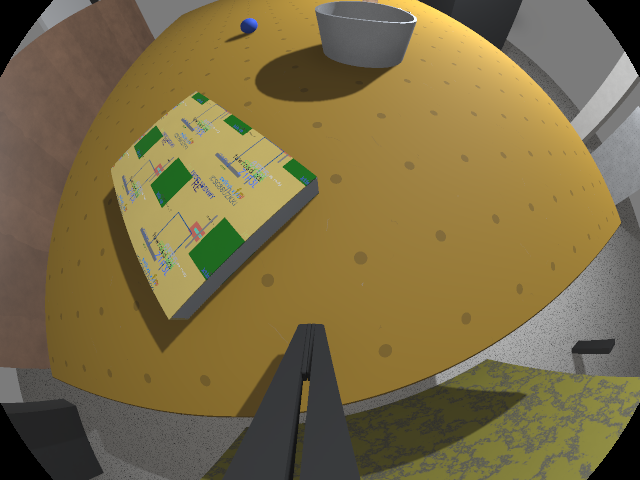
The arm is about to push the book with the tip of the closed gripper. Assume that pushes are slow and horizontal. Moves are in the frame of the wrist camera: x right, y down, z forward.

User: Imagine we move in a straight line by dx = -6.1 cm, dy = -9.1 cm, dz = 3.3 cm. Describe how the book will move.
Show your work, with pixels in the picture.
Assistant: The push goes from (311, 327) to (226, 175).
In the picture, it goes mostly up.
The center of mass is at (182, 174).
The push's line passes right of the center of mass.
Pushing up, right of the center of mass, turns it counterclockwise.
Answer: It slides, and turns counterclockwise by about 10° (seen from above).

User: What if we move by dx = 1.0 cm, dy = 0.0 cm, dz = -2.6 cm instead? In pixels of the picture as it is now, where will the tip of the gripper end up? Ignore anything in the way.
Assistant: (333, 351)

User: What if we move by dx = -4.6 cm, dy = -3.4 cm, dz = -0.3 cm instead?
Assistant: (222, 262)

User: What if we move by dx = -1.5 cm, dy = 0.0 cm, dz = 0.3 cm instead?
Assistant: (283, 325)

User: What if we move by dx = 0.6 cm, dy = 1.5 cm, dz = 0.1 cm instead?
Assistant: (323, 351)
